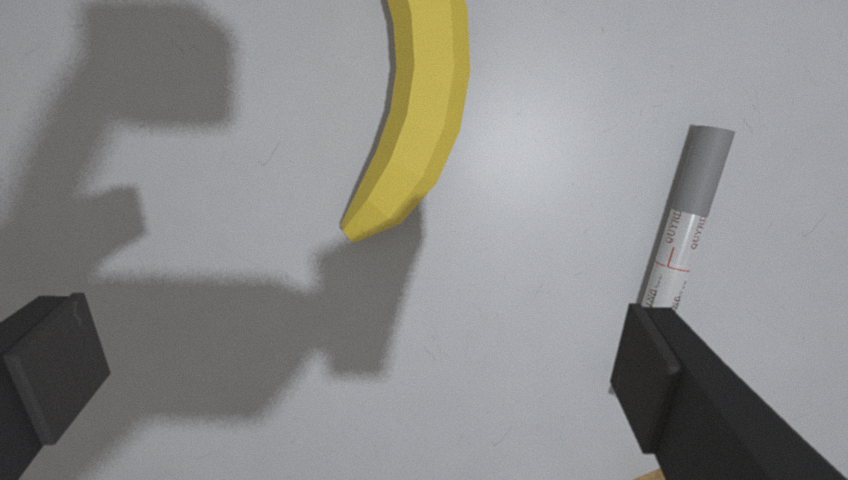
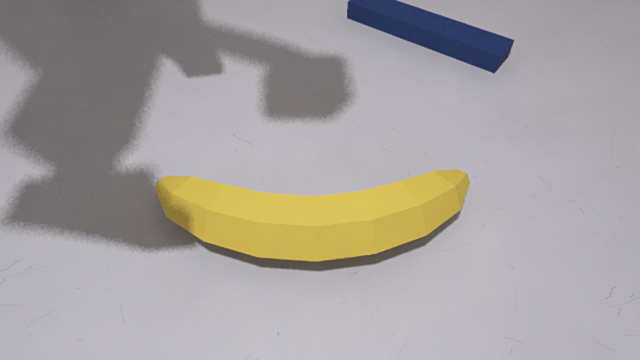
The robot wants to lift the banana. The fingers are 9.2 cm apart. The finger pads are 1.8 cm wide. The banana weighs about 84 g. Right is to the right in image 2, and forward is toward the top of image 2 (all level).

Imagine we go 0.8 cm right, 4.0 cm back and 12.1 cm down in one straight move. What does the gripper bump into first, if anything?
Nothing
